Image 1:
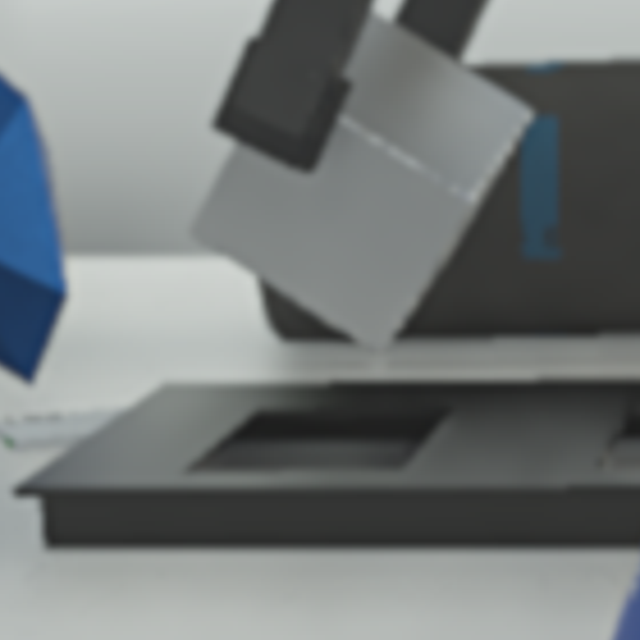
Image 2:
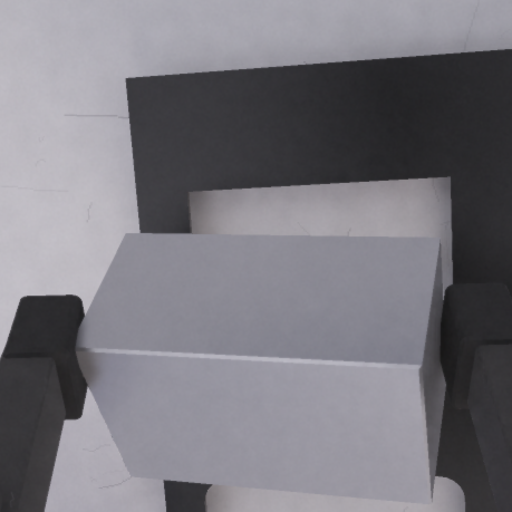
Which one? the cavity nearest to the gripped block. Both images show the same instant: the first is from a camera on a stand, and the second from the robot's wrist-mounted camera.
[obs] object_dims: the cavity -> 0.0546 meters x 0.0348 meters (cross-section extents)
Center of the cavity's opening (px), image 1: (325, 438)
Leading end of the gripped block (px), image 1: (325, 245)
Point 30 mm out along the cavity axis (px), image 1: (316, 250)
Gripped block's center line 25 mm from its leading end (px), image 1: (401, 109)
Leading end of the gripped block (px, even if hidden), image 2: (291, 306)
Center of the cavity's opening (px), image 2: (320, 268)
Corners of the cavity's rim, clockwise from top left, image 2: (187, 191), (451, 176), (454, 344), (200, 352)
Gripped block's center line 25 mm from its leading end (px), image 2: (260, 415)
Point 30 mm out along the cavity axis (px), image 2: (308, 293)
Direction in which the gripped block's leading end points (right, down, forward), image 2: [0.22, -0.73, 0.65]
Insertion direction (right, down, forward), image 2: [0.13, -0.23, 0.96]
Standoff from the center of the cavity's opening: 31.2 mm
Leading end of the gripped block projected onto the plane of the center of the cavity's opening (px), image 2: (306, 278)
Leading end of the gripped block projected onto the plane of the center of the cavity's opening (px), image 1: (334, 441)
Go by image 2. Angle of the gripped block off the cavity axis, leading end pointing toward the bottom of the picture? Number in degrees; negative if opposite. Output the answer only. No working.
-34
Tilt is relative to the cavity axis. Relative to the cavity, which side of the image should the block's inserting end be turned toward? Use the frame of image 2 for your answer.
Left
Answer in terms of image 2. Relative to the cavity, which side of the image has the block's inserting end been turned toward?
Right
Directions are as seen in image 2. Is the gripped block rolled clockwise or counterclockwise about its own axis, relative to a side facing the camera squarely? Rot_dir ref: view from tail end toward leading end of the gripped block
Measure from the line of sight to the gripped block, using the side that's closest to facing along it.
Counterclockwise
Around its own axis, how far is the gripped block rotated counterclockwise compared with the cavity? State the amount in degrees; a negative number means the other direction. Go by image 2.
0
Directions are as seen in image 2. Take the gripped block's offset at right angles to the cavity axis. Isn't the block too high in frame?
No
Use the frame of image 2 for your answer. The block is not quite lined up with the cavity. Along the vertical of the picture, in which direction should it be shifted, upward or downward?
Upward
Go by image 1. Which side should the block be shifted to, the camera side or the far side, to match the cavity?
The far side, 3.5 mm.
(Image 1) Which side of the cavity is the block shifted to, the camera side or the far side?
The camera side, 3.5 mm.
